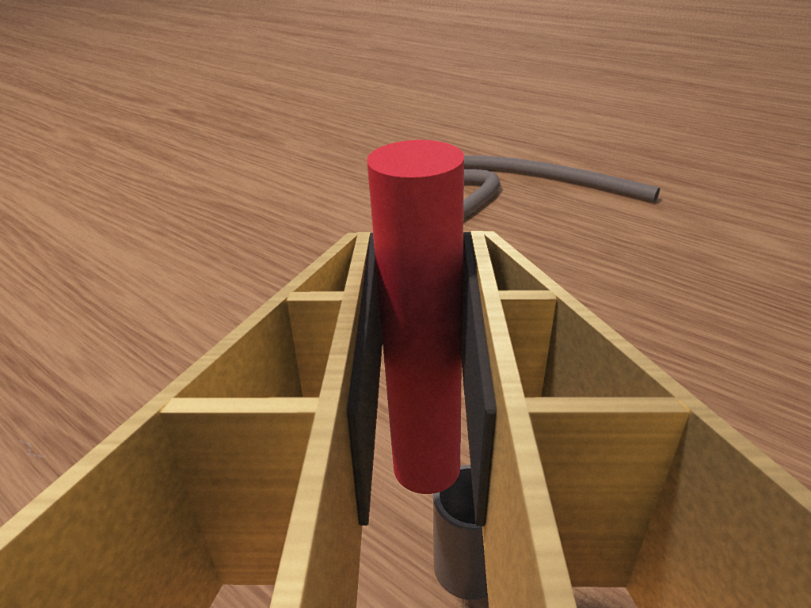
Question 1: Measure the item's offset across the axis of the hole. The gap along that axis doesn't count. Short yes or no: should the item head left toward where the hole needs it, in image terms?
No
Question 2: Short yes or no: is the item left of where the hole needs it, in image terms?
Yes
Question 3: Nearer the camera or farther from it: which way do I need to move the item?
Farther from it.
